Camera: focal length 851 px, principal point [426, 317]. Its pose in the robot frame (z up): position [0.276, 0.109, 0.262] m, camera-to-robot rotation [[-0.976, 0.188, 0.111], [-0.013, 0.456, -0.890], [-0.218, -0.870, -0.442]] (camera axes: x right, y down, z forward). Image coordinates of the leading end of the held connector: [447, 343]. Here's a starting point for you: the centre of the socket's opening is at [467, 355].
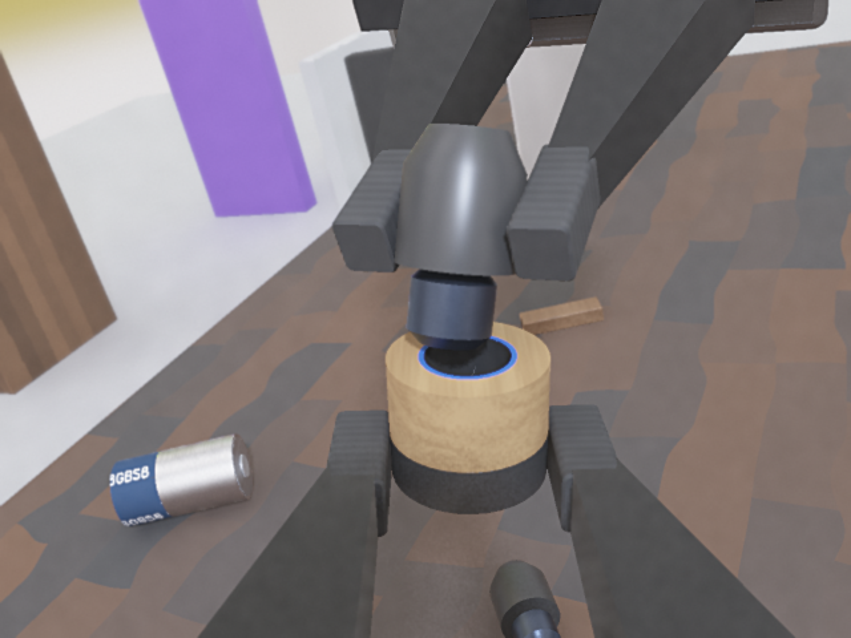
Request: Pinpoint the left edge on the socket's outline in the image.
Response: [423, 356]
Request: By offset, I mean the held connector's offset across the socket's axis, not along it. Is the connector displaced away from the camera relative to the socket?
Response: Yes
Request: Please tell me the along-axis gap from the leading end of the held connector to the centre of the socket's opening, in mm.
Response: 2 mm
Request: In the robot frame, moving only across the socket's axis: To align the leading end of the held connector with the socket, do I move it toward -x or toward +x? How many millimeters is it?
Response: -x, 3 mm
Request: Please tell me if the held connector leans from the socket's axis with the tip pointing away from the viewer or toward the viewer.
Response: Toward
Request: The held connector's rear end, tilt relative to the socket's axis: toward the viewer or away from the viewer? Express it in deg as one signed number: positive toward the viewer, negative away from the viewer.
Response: -16
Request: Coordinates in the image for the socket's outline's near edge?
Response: [468, 377]
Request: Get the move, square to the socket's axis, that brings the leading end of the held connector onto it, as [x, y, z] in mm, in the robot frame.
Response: [-3.5, 1.4, -0.6]
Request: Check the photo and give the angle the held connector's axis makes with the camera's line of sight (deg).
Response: 79 deg
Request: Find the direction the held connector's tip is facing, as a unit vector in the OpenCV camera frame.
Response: [-0.09, 0.98, 0.16]
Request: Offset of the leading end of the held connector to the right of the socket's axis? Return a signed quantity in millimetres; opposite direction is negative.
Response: -4
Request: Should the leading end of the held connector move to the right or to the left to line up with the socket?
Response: Right
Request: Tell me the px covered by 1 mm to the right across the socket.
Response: 5.5
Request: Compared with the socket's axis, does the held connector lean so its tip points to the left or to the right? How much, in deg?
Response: Left, 7 deg
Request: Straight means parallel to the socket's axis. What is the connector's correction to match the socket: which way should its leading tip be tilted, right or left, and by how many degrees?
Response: Right, 7 degrees
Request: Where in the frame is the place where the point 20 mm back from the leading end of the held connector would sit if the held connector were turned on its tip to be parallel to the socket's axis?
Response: [445, 239]
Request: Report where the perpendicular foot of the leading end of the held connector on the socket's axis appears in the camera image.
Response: [467, 346]
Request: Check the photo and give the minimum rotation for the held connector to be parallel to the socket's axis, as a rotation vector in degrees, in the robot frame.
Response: [-16, 7, -3]
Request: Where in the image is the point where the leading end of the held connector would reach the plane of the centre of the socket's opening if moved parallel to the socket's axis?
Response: [448, 352]
